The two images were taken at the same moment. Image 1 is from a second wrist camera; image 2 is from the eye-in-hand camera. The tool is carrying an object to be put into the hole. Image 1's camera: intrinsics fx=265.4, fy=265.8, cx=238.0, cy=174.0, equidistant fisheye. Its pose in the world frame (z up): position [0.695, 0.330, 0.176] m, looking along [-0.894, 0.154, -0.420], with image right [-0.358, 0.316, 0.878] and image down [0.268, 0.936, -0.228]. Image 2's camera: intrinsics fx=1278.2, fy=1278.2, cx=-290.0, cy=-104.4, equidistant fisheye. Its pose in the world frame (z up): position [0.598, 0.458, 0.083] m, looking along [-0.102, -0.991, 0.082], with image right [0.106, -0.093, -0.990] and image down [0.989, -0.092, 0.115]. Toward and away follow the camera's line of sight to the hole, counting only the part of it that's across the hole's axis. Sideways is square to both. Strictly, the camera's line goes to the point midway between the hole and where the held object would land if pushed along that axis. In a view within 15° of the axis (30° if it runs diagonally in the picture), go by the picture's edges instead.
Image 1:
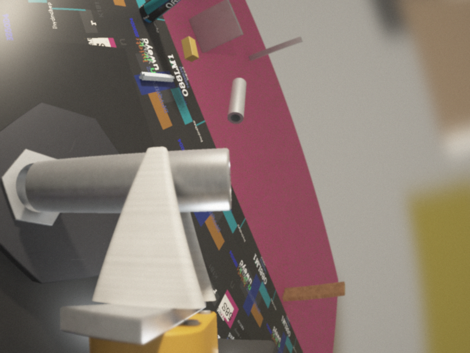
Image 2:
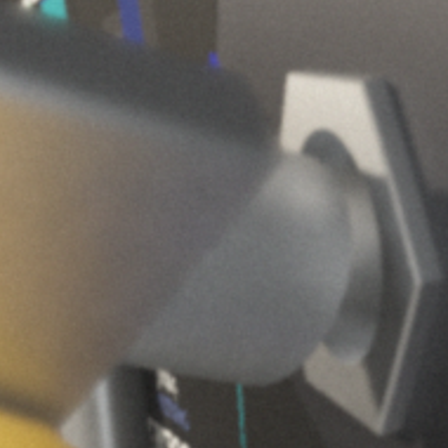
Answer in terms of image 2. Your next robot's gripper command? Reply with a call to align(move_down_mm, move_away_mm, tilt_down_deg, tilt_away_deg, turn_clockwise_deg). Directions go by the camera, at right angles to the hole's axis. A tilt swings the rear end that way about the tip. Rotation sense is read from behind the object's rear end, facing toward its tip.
align(-1.2, 0.7, 18, 22, 0)
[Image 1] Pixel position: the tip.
(41, 186)
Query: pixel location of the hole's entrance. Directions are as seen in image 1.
(37, 187)
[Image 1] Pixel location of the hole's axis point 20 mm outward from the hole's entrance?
(50, 179)
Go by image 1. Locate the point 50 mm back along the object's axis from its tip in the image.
(122, 183)
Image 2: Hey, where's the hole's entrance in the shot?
(333, 246)
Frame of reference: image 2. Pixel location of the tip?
(272, 269)
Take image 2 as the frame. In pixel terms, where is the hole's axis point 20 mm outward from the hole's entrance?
(168, 275)
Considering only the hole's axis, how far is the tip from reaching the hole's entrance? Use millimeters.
8 mm
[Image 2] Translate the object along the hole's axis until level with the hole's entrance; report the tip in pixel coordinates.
(337, 256)
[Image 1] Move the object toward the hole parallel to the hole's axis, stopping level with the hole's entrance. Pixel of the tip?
(36, 189)
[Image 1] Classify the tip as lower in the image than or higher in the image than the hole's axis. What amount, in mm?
lower, 1 mm
